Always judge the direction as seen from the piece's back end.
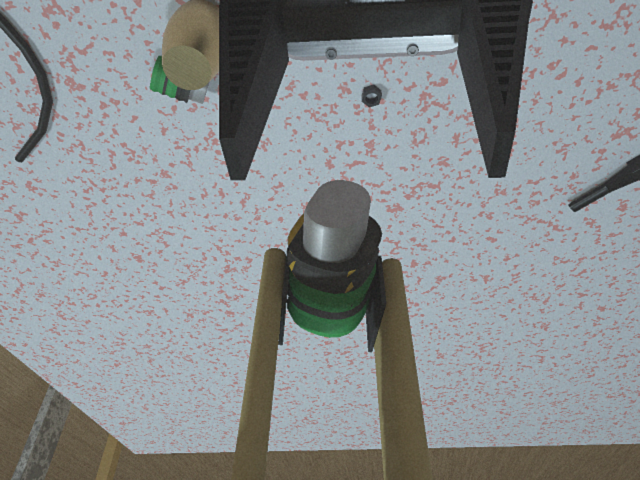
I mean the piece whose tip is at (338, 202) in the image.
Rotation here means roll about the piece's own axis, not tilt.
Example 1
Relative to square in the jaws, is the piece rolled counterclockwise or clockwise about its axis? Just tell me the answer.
Counterclockwise
